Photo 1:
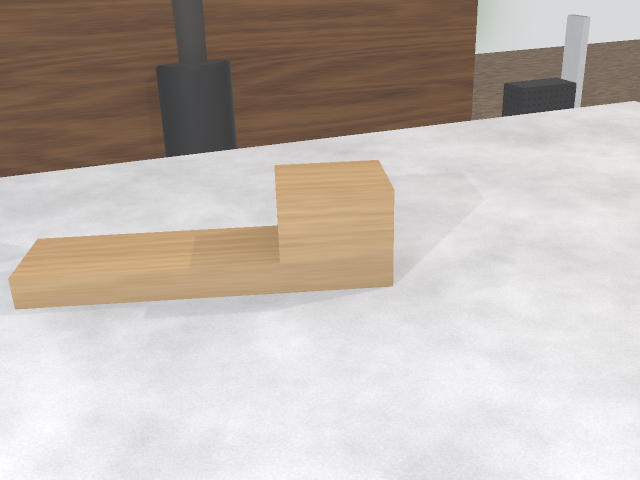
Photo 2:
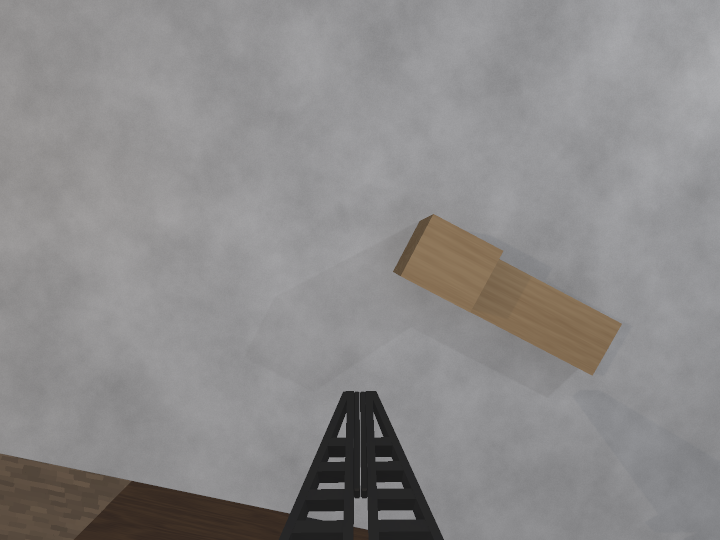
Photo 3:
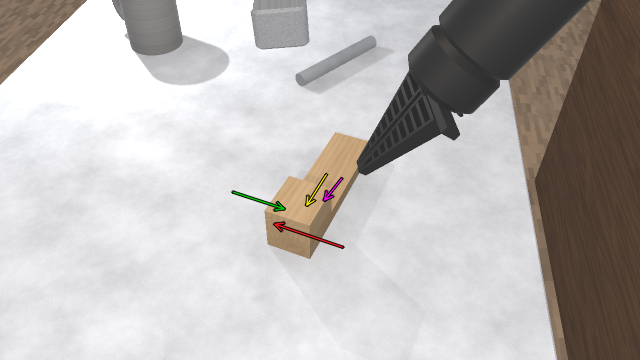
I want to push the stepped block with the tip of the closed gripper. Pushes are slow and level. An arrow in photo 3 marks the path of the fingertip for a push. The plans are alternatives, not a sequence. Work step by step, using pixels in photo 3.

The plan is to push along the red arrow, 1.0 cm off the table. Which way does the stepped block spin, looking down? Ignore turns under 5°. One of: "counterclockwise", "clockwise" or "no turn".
Center of mass: (315, 197)
Path: (342, 247) to (275, 224)
Looking along the push, its line passes 4.4 cm left of the center of mass.
Pushing on the left turns it clockwise.
Answer: clockwise

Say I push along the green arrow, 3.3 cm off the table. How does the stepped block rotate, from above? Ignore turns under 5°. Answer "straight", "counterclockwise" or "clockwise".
Center of mass: (315, 197)
Path: (233, 192) to (283, 208)
Looking along the push, its line passes 4.0 cm right of the center of mass.
Pushing on the right turns it counterclockwise.
Answer: counterclockwise
